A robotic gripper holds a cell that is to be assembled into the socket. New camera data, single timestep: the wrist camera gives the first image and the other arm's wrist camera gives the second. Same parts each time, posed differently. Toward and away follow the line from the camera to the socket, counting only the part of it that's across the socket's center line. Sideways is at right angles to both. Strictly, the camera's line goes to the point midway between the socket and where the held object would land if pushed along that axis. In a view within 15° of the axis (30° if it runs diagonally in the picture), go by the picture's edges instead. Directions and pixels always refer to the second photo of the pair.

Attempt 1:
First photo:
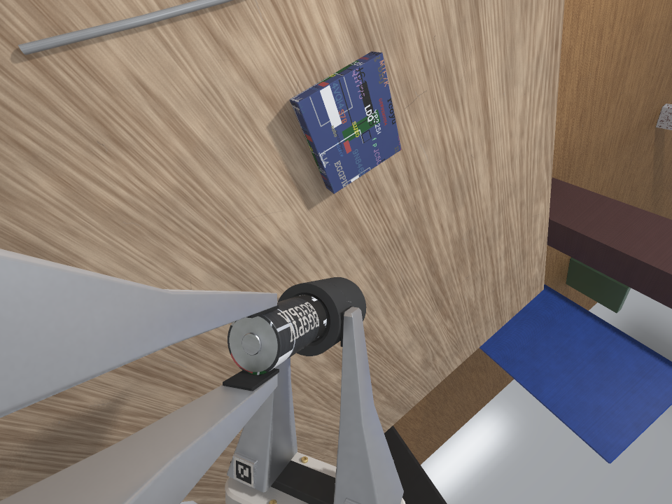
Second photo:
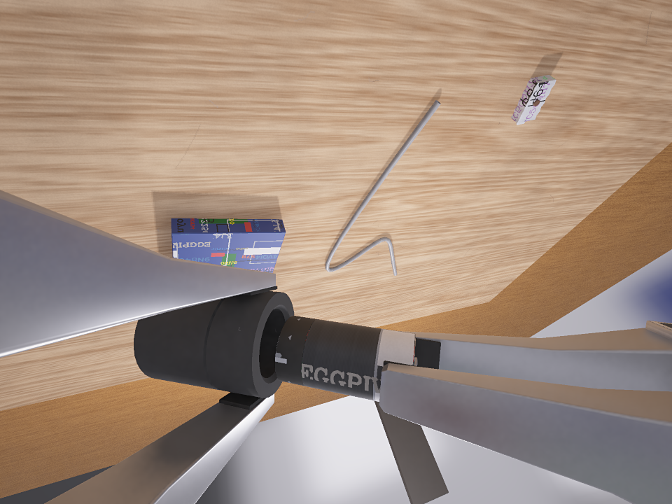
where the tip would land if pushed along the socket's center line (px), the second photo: (278, 346)

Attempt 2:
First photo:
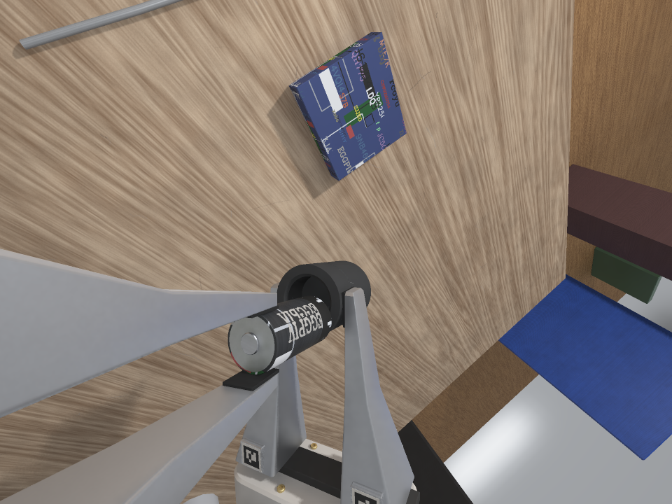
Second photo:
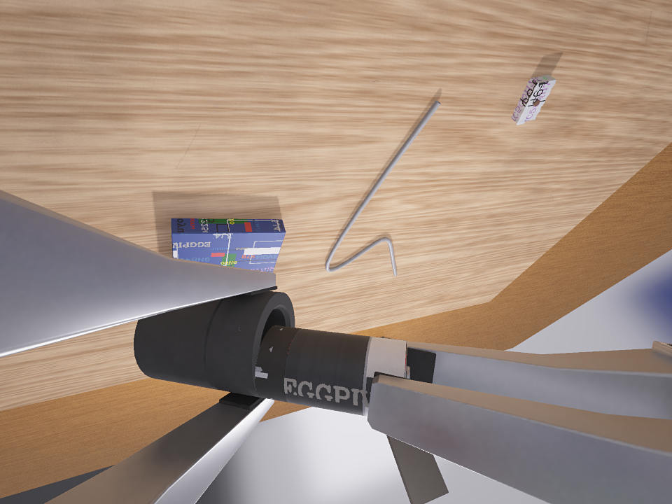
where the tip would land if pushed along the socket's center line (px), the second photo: (266, 359)

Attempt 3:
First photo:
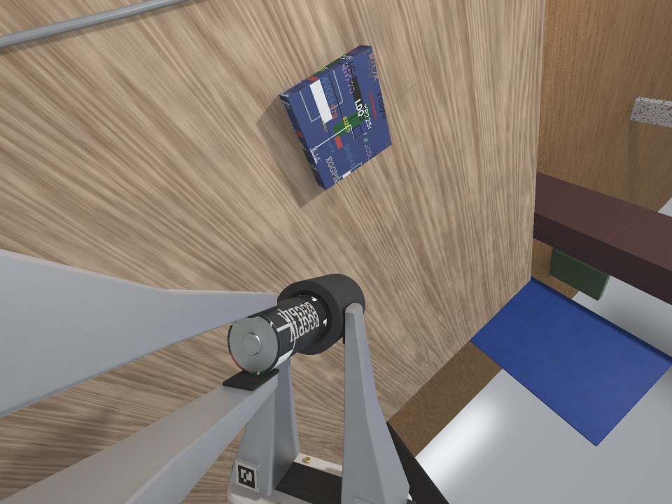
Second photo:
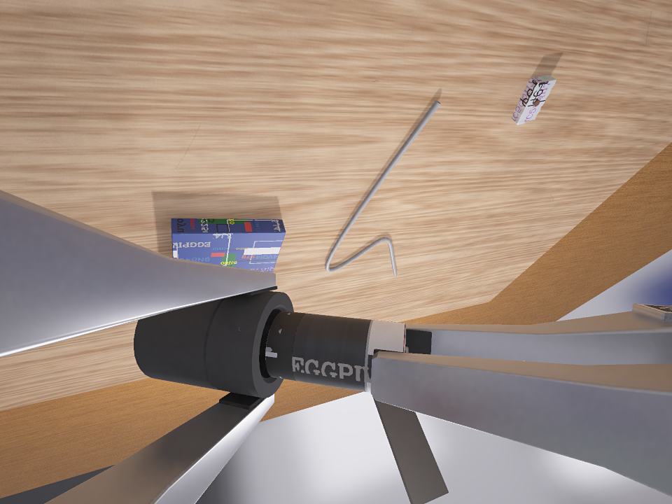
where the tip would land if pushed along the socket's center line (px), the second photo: (276, 342)

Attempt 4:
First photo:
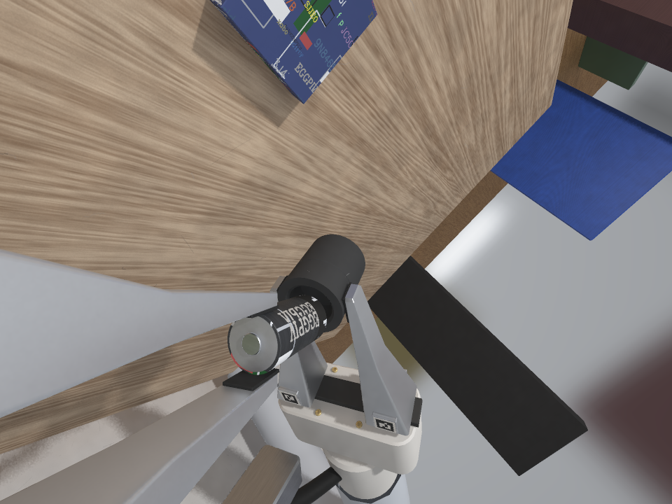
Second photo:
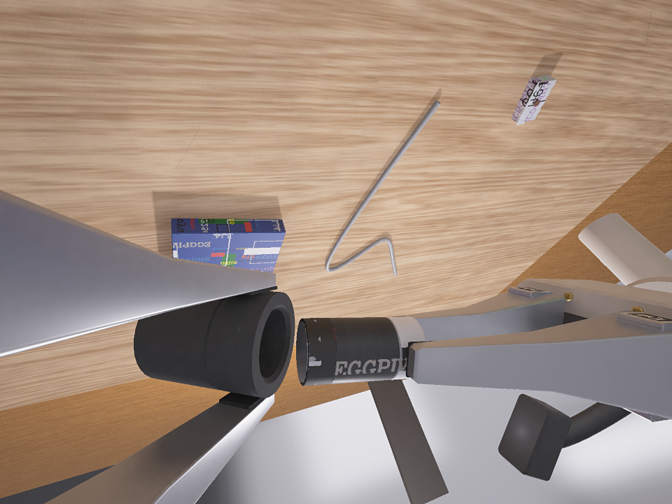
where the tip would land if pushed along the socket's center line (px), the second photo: (277, 347)

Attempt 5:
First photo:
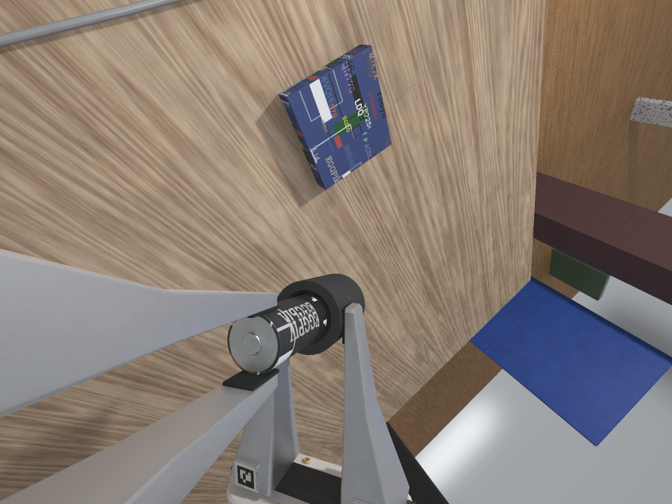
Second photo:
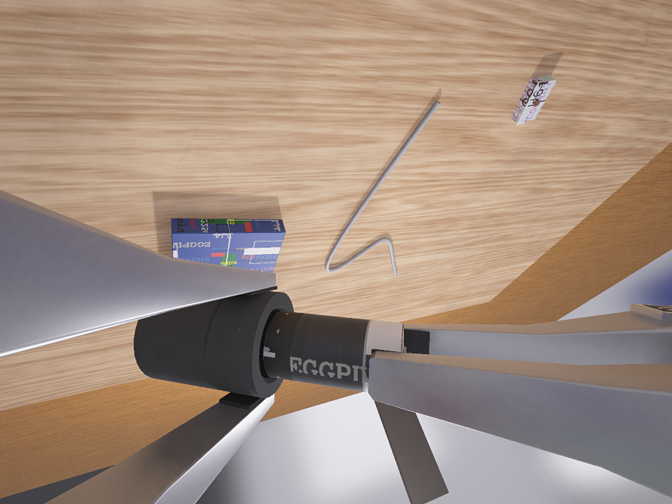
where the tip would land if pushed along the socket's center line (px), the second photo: (276, 343)

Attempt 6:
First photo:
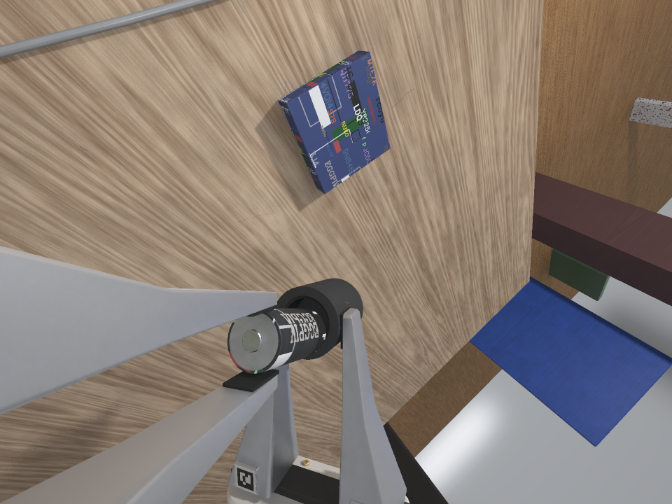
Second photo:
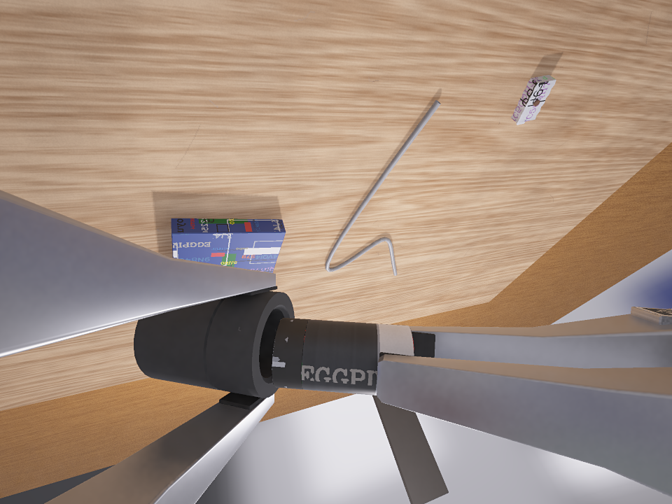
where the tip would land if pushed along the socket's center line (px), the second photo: (272, 350)
